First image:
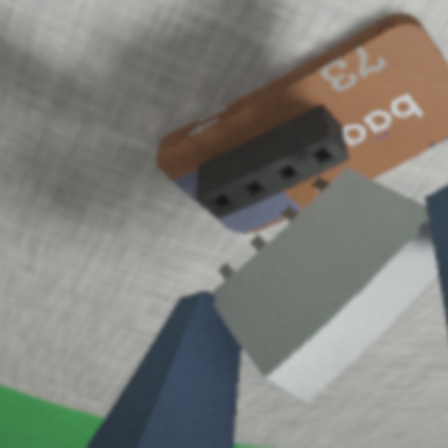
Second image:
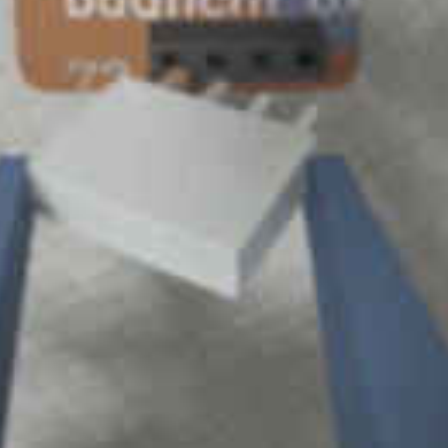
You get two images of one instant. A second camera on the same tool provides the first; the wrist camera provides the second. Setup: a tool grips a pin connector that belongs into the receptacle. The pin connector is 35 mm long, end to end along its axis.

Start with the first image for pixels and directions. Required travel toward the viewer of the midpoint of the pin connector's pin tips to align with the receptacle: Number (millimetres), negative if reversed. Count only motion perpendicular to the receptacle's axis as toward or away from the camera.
-0.1

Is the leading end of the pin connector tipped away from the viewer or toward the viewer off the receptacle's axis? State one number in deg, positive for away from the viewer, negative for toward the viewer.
26

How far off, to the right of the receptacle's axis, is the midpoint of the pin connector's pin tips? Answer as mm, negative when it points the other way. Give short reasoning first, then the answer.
Leading end at (273, 227), receptacle at (270, 181)
Gap along the axis ≈ 12.6 mm
Pushed straight in, it lands at (270, 181)
Its miss has a component of 0.0 px to the right
Scale that way ≈ 5.06 px/mm
Offset = 0.0 / 5.06 = 0.0 mm
Answer: 0.0
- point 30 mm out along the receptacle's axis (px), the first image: (278, 302)
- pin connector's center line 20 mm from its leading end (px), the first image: (321, 270)
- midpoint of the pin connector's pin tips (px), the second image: (245, 94)
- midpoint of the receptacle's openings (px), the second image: (239, 62)
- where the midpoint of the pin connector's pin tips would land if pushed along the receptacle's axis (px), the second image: (238, 62)

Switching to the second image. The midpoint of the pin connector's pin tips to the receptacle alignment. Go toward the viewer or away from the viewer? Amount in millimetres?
0.0 mm
